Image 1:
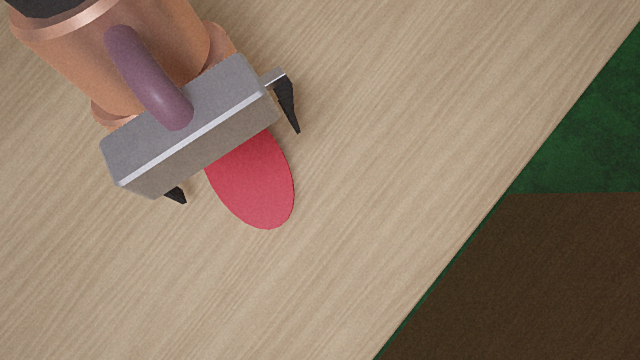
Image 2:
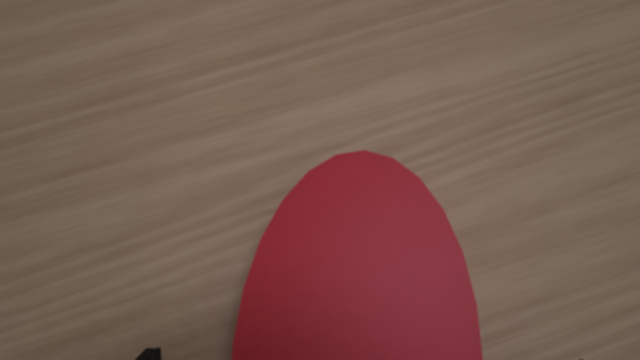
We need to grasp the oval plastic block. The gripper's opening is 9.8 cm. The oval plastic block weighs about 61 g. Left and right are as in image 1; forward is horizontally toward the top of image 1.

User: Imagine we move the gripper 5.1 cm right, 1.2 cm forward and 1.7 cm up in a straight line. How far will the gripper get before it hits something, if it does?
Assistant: All the way
